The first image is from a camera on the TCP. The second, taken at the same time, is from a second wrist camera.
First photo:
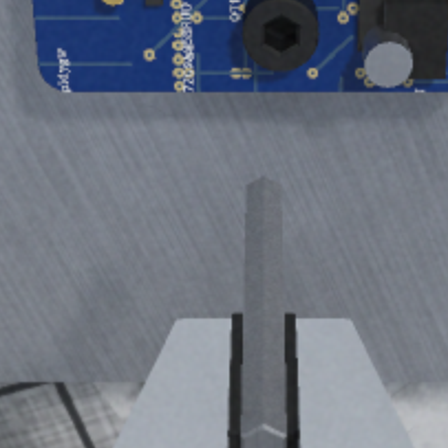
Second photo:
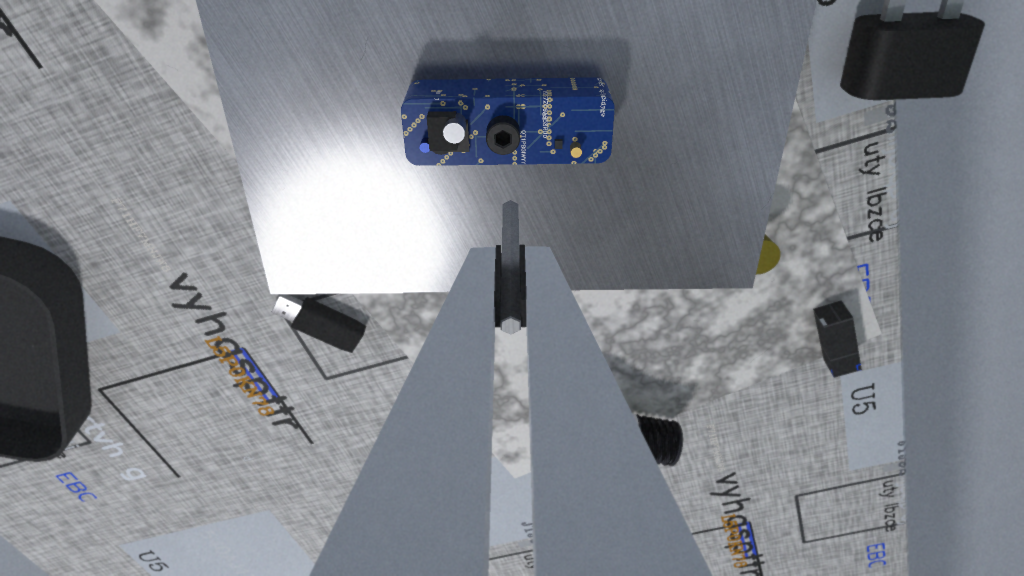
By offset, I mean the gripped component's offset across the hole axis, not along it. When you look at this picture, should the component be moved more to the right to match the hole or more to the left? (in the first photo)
right
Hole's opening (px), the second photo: x=503, y=139
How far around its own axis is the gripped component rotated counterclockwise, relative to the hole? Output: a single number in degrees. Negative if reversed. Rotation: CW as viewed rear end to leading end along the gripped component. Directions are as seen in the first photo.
0
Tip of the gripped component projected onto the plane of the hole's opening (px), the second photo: x=510, y=136
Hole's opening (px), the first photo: x=280, y=36
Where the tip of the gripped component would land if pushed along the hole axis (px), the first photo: x=263, y=42
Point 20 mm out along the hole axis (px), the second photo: x=502, y=168
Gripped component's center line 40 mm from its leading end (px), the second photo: x=510, y=306
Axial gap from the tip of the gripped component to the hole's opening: 43.8 mm
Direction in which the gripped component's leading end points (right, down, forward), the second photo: [0.00, -0.56, 0.83]
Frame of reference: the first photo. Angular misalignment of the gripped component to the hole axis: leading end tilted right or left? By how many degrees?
0°
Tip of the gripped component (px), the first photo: x=263, y=193
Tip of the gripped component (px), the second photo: x=510, y=207
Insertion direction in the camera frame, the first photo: [0.00, -0.56, 0.83]
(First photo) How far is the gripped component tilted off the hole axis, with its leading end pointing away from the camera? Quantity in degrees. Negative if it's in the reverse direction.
0
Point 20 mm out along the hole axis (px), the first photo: x=282, y=97
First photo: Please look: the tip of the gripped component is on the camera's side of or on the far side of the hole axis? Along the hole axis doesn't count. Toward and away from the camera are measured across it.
Far side
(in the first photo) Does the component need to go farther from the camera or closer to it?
Closer to the camera, by 0.8 mm.
